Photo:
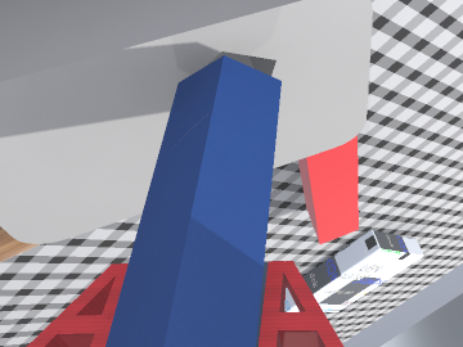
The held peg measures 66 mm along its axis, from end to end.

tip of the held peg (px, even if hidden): (233, 89)
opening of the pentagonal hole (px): (230, 84)
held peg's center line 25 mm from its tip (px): (216, 181)
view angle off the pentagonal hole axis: 53°
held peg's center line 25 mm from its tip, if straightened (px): (261, 180)
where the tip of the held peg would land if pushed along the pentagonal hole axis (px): (228, 73)
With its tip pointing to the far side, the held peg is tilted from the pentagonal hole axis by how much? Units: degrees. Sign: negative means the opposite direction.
+8
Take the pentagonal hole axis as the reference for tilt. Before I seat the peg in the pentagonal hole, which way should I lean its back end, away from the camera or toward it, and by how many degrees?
Away from the camera, by 8 degrees.
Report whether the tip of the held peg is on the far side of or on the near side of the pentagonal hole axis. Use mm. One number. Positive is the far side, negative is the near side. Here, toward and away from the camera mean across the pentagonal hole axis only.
-4.5
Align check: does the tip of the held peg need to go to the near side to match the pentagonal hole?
no
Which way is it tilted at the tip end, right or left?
right
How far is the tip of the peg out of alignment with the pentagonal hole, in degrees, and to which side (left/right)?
20 degrees, right
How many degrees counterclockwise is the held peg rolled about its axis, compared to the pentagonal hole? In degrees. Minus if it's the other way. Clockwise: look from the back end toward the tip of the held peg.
0
